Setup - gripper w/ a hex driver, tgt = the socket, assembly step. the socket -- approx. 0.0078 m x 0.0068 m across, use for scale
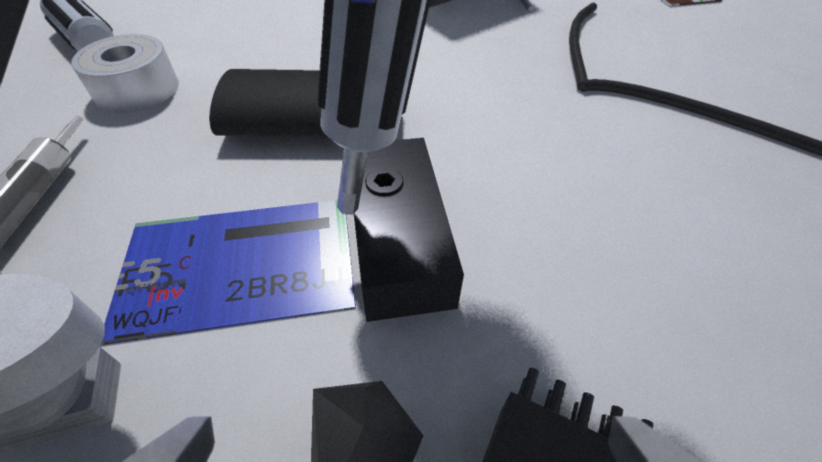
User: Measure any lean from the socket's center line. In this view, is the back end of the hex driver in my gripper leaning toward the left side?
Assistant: No
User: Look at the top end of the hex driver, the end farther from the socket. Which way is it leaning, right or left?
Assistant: Right
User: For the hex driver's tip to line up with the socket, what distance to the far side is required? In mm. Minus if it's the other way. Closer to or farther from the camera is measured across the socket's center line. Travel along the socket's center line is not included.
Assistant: 15.3
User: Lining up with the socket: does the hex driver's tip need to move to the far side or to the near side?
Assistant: Far side
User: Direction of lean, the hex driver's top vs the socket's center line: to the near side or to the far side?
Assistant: Far side
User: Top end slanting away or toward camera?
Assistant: away
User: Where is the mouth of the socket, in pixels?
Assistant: (384, 179)
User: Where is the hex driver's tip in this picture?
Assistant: (347, 208)
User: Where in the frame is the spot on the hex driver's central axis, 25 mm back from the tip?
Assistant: (356, 150)
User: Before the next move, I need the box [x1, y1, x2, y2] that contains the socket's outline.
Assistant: [374, 173, 394, 186]
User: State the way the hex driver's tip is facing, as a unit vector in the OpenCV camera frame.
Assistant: [-0.21, 0.70, 0.68]
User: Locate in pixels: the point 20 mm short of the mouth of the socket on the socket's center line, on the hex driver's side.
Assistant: (382, 137)
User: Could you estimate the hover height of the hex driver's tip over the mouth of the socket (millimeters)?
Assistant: 2.1
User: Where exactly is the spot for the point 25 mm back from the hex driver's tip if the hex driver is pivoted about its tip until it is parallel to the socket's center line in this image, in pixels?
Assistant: (339, 153)
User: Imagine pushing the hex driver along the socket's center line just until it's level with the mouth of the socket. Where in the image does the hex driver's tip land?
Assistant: (348, 212)
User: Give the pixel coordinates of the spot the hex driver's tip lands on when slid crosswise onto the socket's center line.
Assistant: (384, 175)
